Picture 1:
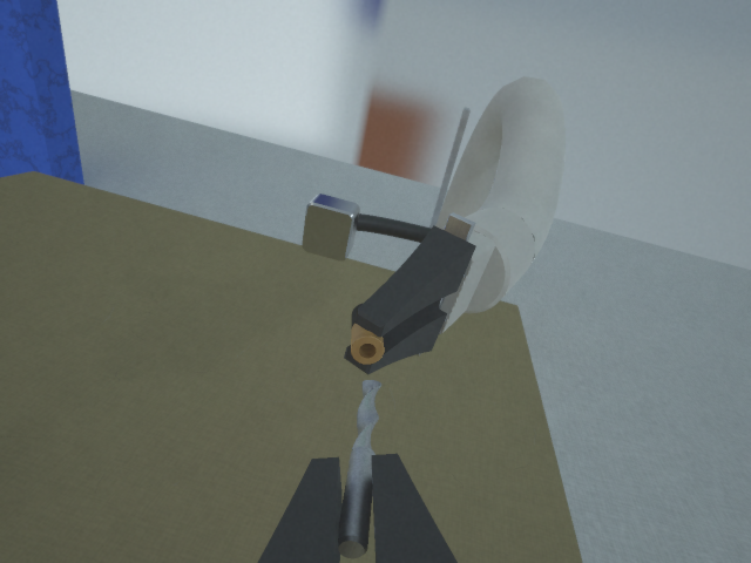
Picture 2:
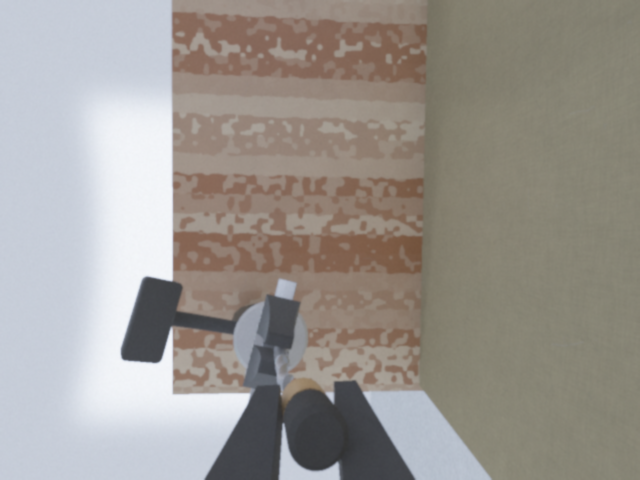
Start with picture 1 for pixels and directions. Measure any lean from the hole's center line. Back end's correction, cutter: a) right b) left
a
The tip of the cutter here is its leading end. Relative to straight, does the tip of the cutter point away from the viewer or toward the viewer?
away
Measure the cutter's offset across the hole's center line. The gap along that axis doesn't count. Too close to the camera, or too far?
Too close.
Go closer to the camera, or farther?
Farther.
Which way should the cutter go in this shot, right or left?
It should go left.
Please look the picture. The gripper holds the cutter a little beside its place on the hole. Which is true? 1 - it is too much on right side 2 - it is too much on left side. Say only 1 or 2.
1
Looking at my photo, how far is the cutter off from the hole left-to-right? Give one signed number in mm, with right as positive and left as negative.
+1.1 mm
